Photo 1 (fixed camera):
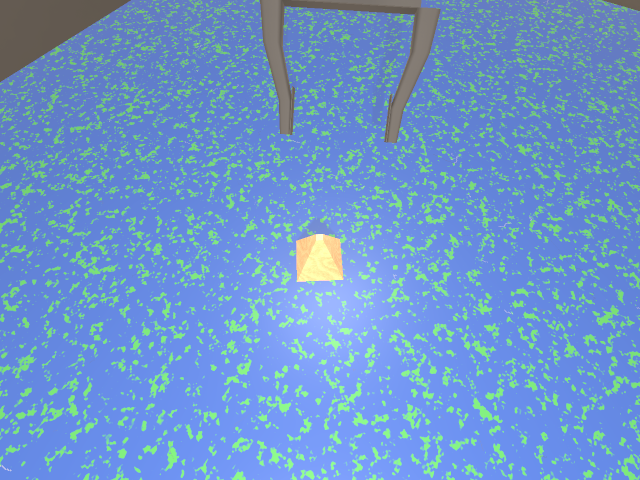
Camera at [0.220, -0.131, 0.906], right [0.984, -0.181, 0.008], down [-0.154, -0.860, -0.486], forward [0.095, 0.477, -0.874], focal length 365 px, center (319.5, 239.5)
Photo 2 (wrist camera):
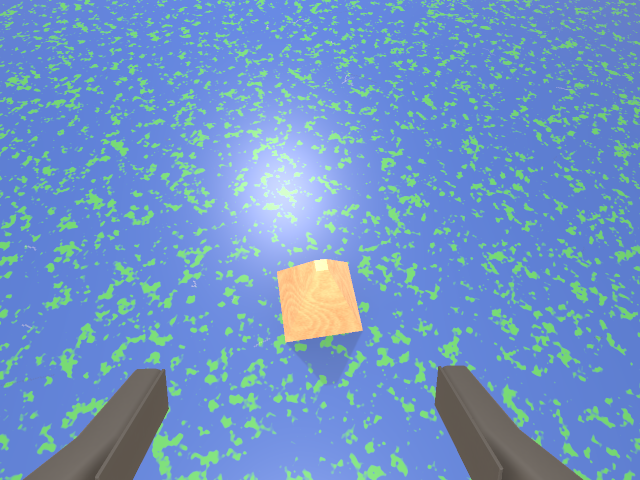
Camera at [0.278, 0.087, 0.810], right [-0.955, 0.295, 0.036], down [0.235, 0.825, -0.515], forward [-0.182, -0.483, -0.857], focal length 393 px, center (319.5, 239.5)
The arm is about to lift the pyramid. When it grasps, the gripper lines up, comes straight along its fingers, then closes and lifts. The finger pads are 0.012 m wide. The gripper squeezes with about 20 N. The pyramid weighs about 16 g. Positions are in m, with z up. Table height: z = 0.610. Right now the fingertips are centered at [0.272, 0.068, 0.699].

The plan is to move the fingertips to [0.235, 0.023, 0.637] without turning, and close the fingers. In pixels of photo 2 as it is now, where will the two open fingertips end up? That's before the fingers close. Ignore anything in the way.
[275, 293] and [426, 293]

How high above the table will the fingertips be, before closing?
0.027 m

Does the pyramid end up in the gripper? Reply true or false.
false

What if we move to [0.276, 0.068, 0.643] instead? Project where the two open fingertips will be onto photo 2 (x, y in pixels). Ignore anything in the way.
[199, 419] and [384, 417]

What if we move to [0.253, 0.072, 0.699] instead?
[240, 382] and [503, 378]

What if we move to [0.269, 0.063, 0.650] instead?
[211, 398] and [400, 396]

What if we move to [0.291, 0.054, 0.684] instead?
[114, 370] and [349, 367]

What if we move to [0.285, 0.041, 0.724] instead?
[68, 271] and [372, 271]

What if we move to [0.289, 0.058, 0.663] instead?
[146, 395] and [352, 392]

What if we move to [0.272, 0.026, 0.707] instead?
[144, 243] and [384, 244]

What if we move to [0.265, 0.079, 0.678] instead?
[215, 430] and [451, 426]
